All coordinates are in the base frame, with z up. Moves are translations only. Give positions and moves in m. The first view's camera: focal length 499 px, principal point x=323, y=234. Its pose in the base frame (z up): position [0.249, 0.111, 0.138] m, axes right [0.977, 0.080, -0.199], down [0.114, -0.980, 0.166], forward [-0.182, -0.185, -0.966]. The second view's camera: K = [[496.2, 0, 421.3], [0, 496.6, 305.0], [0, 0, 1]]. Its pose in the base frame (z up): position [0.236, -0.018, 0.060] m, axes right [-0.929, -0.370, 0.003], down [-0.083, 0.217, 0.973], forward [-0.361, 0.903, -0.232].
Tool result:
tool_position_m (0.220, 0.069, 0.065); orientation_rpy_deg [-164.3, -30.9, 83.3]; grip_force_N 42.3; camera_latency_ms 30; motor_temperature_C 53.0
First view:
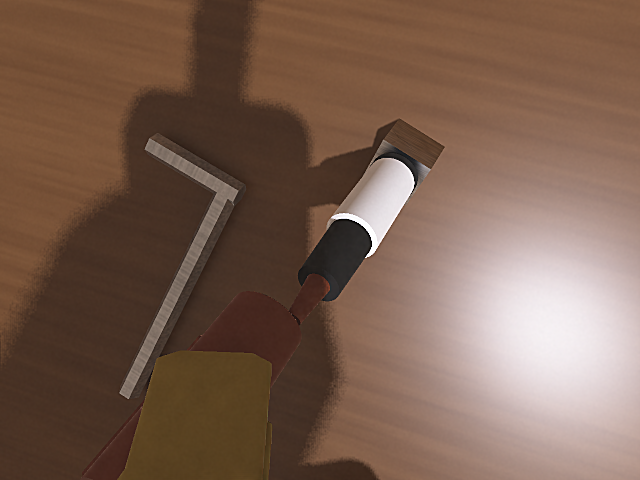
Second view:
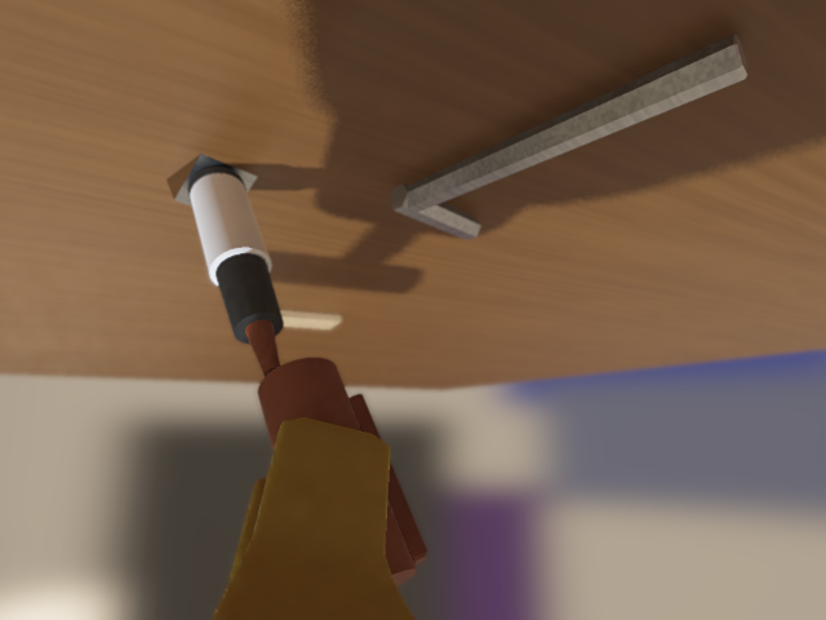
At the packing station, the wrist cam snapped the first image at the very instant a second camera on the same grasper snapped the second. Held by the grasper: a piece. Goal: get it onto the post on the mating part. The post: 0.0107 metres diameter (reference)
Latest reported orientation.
[-164.3, -30.9, 83.3]
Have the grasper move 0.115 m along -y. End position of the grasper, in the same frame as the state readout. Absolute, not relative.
(0.220, -0.046, 0.065)
